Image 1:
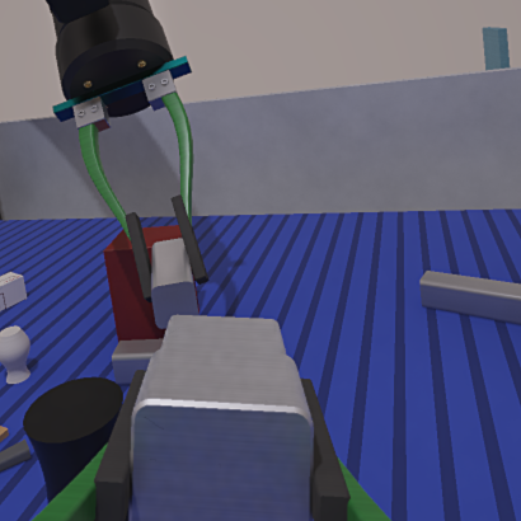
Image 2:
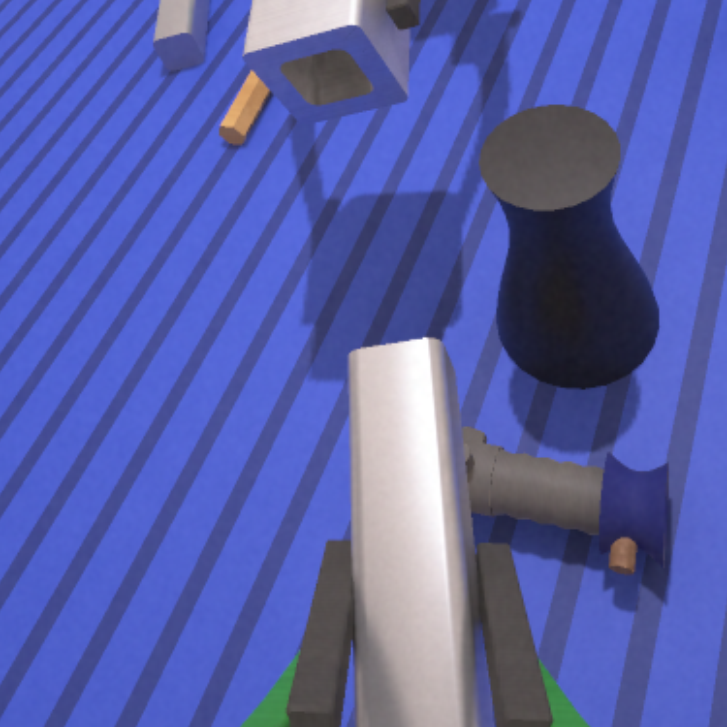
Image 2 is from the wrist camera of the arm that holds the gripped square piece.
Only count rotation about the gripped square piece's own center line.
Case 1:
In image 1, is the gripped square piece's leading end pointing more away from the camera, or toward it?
Toward
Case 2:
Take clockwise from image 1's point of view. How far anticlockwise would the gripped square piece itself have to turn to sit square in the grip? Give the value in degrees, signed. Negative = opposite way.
+12
